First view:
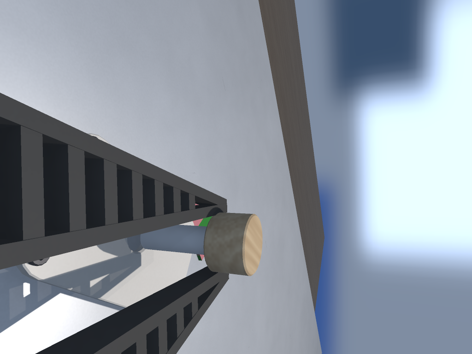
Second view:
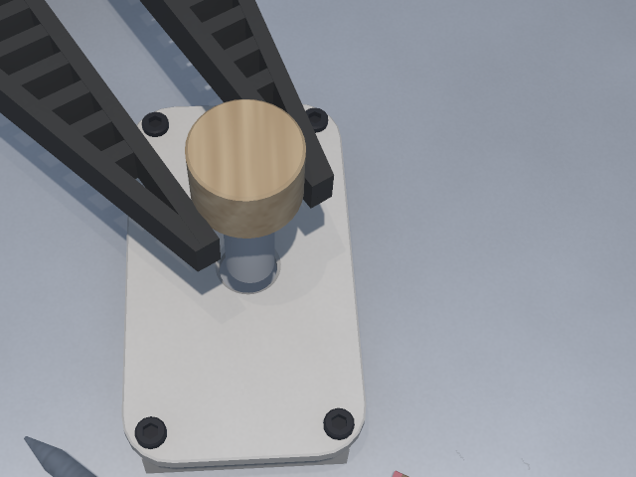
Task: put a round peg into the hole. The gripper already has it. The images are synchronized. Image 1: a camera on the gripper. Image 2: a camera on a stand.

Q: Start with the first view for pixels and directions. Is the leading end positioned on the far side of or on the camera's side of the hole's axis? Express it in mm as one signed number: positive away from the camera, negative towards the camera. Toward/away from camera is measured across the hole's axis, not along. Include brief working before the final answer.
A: The first view: leading end at [148, 235], hole at [139, 235]
The second view: leading end at [250, 261], hole at [248, 265]
Let g be the gap along the axis, d the offset away from the first view's camera, and s the offset downward in the first view
s ≈ -0.1 mm
In the first view it looks 3.2 mm out along the axis: 0.78 g + 0.63 d = 3.2
In the second view it looks 0.8 mm out along the axis: 0.48 g - 0.82 d - 0.3 s = 0.8
Solving: g = 3.3 mm, d = 1.0 mm
Answer: 1.0
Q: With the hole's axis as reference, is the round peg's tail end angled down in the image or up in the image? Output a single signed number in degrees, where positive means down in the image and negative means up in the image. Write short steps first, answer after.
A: Leading end at [148, 235]
30 mm back along its center line: [223, 242]
If it were straight, that would be at [222, 240]
The difference has a component of 1.8 px down in the image
At about 3.05 px/mm, that's 1.8 / 3.05 = 0.6 mm
Its tail end leans asin(0.6 / 30) = 1° that way, so its leading end points up in the image
Answer: 1
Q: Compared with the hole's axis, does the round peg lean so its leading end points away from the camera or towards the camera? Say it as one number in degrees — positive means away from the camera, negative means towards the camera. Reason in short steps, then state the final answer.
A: Leading end at [148, 235]
30 mm back along its center line: [223, 242]
If it were straight, that would be at [222, 240]
The difference has a component of 1.2 px away from the camera
At about 1.26 px/mm, that's 1.2 / 1.26 = 1.0 mm
Its tail end leans asin(1.0 / 30) = 2° that way, so its leading end points towards the camera
Answer: -2
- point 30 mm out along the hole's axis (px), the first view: [212, 239]
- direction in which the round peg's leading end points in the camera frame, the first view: [-0.93, 0.00, 0.36]
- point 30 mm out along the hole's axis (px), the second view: [245, 182]
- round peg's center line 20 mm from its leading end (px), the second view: [248, 210]
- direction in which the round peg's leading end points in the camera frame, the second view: [-0.04, 0.47, 0.88]
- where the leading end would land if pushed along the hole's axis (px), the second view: [250, 269]
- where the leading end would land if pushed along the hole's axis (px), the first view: [141, 235]
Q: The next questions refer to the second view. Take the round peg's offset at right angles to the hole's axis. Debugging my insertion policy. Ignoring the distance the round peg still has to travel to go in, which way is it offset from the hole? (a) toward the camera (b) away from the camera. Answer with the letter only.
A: a
